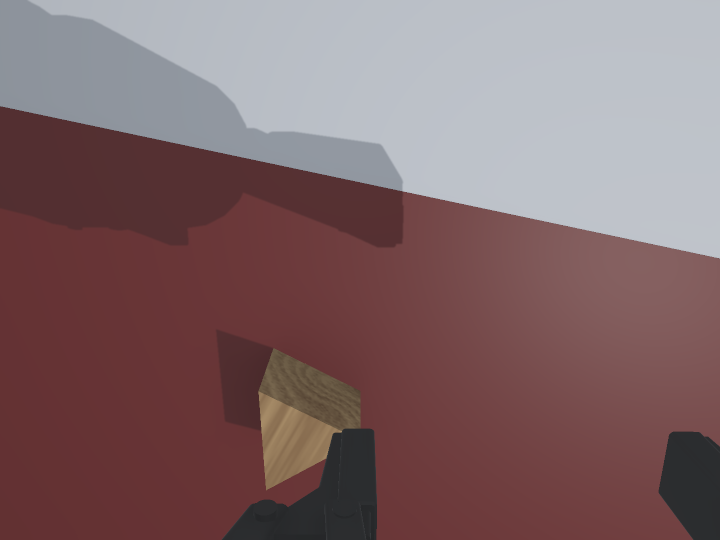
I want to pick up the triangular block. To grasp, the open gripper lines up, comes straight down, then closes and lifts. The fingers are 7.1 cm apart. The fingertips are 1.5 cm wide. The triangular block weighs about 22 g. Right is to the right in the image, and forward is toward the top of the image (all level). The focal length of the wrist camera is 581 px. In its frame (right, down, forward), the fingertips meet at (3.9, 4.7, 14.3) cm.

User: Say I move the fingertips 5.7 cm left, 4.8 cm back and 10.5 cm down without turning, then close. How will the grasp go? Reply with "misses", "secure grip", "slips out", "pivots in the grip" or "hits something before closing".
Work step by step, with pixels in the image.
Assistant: Open fingertips: (238, 410) and (399, 411)
Their height above the table: 1.5 cm
Way in: clear.
The fingers overlap it by 2.5 cm from their tips.
Width at the pads: 3.8 cm
Once gripped, the pads press on it head-on.
Weight: about 22 g
Center of mass: (300, 415), 0.7 cm horizontally from the middle of where it's gripped
The pads can hold that.
Answer: secure grip

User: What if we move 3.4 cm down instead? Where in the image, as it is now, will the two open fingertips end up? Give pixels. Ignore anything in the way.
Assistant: (371, 392) and (606, 394)

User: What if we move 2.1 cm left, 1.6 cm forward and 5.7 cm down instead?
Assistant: (306, 314) and (520, 316)

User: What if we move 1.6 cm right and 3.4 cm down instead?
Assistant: (423, 392) and (659, 395)

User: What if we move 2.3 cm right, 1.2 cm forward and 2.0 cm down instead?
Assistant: (458, 378) and (718, 381)

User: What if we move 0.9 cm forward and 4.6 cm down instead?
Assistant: (371, 349) and (595, 351)

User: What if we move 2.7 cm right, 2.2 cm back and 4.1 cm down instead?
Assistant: (453, 442) and (672, 444)
